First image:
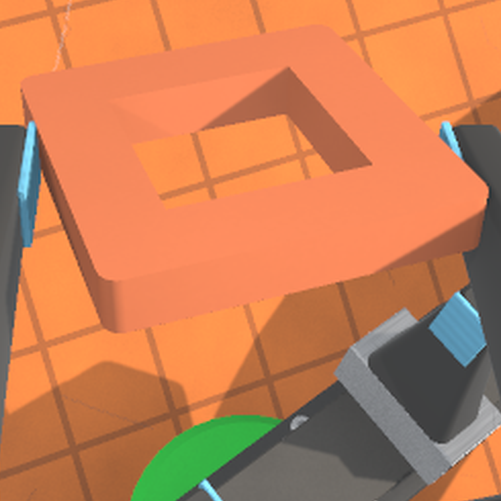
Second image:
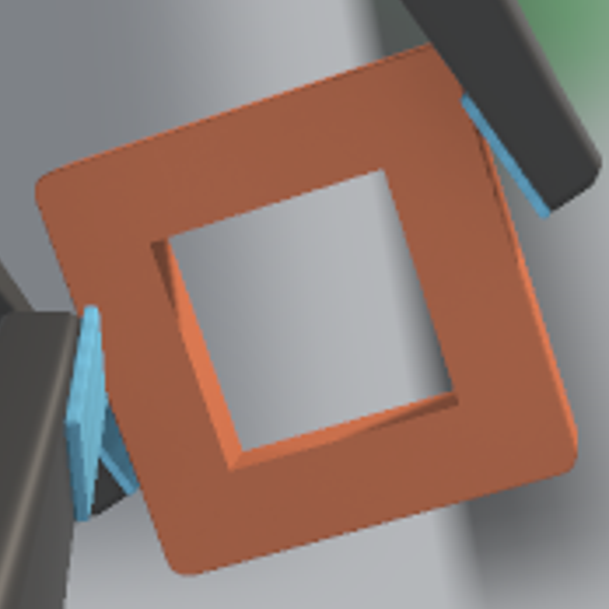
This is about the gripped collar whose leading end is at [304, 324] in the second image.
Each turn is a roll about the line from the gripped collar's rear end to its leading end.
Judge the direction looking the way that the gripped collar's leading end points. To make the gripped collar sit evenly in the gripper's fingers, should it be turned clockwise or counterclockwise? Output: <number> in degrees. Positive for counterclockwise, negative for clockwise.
-17.1

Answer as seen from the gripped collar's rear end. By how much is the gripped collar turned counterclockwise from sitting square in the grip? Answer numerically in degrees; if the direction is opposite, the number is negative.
17.1

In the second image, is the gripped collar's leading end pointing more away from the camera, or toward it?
Toward

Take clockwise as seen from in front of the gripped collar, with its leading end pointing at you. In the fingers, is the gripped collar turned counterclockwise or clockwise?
Clockwise

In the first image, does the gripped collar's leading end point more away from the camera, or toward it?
Away
